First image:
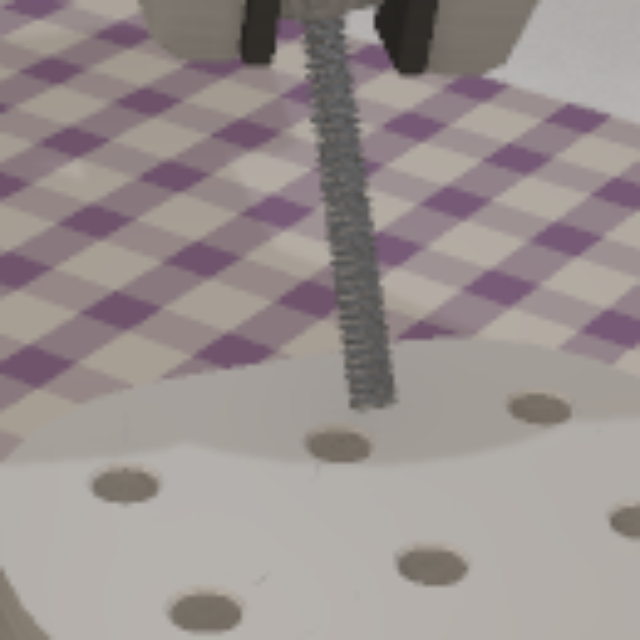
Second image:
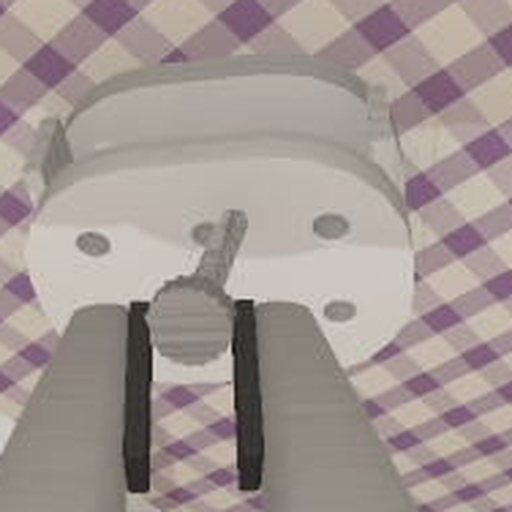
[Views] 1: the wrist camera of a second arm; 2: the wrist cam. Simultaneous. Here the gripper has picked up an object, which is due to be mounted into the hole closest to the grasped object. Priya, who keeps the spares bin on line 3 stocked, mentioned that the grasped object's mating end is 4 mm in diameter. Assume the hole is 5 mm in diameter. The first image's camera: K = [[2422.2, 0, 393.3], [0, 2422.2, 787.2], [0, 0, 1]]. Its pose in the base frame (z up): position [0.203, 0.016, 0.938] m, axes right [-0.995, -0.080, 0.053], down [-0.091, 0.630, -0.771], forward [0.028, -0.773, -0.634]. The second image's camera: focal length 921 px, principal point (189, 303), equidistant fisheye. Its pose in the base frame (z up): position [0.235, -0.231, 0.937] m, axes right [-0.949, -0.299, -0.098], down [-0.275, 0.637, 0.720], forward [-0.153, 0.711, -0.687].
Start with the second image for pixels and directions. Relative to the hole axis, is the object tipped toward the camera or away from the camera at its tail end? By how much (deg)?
20° toward
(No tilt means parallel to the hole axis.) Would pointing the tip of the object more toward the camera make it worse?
No
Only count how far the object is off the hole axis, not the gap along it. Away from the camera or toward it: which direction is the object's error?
Toward the camera.
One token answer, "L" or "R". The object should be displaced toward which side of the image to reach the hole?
L
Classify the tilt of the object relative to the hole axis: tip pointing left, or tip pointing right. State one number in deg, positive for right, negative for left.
7
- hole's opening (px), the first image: (339, 443)
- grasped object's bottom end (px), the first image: (373, 404)
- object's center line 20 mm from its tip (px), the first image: (338, 143)
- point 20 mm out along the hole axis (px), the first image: (350, 203)
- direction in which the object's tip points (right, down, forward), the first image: [0.13, 0.93, 0.35]
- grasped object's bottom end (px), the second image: (234, 221)
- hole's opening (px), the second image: (209, 237)
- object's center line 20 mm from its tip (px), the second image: (209, 279)
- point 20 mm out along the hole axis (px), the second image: (196, 342)
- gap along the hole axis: 0.8 mm
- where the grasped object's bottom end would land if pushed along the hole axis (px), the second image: (234, 218)
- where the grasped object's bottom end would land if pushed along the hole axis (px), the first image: (373, 413)
